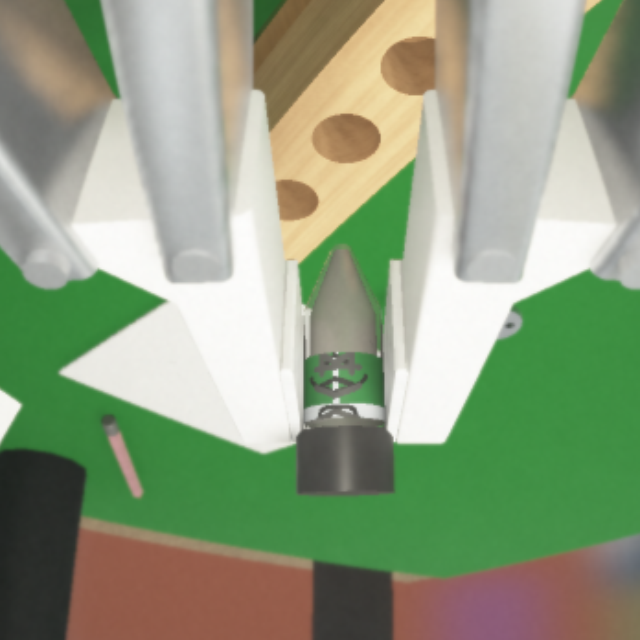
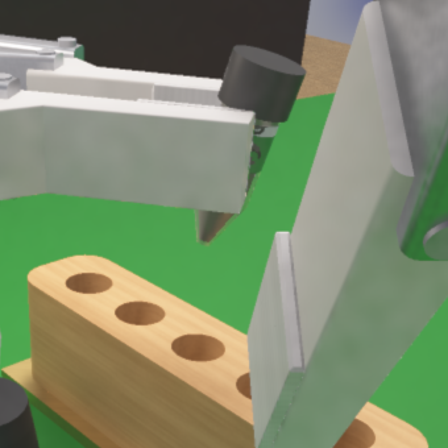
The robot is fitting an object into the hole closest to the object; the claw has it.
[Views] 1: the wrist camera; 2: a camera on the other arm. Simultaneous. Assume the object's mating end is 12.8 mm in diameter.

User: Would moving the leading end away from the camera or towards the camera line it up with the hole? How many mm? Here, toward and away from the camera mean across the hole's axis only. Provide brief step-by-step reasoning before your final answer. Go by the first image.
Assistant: The first image: leading end at (341, 247), hole at (346, 139)
The second image: leading end at (203, 242), hole at (198, 347)
Let g be the gap along the axis, d the offset away from the first image's camera, and s the offset to the right in the first image
s ≈ -0.9 mm
In the first image it looks 18.6 mm out along the axis: 0.68 g + 0.74 d = 18.6
In the second image it looks 24.1 mm out along the axis: 0.86 g - 0.07 d + 0.5 s = 24.1
Solving: g = 28.5 mm, d = -1.0 mm
Answer: 1.0 mm away

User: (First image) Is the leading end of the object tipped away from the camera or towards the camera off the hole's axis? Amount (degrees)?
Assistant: 14 degrees towards
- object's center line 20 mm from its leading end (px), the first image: (343, 361)
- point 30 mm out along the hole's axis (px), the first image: (346, 258)
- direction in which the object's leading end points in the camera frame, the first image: [-0.02, -0.98, 0.20]
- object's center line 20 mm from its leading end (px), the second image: (233, 160)
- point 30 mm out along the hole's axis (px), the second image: (208, 234)
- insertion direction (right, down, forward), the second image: [-0.03, 0.83, 0.56]
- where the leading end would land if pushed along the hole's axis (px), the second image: (194, 348)
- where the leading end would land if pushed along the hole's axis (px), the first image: (341, 136)
